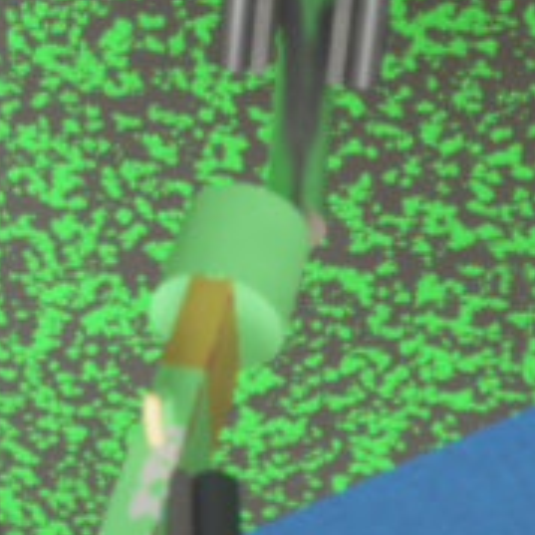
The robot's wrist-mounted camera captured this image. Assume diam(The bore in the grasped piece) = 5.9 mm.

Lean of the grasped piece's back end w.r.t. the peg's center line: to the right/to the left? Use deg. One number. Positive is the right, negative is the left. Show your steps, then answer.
Leading end at (247, 229)
30 mm back along its center line: (154, 510)
If it were straight, that would be at (218, 523)
The difference has a component of 64.8 px to the left
At about 13.81 px/mm, that's 64.8 / 13.81 = 4.7 mm
Its back end leans asin(4.7 / 30) = 9° that way, so its leading end points to the right
Answer: -9

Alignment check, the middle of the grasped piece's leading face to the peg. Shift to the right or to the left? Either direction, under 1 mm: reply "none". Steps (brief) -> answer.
Leading end at (247, 229), peg at (294, 227)
Gap along the axis ≈ 1.0 mm
Pushed straight on, it lands at (248, 221)
Its miss has a component of 46.1 px to the left
Scale that way ≈ 11.65 px/mm
Offset = 46.1 / 11.65 = 4.0 mm
Answer: Right

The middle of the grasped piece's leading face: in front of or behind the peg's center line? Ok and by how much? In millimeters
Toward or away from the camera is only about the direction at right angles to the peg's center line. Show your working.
Leading end at (247, 229), peg at (294, 227)
Gap along the axis ≈ 1.0 mm
Pushed straight on, it lands at (248, 221)
Its miss has a component of 1.9 px toward the viewer
Scale that way ≈ 8.22 px/mm
Offset = 1.9 / 8.22 = 0.2 mm
Answer: 0.2 mm in front

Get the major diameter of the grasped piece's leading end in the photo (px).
128

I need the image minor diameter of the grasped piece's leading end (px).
89

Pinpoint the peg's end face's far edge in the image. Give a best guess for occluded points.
(291, 249)

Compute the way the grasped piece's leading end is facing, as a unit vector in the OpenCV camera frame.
[0.29, -0.60, 0.74]

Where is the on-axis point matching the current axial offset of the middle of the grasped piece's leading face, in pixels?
(293, 235)
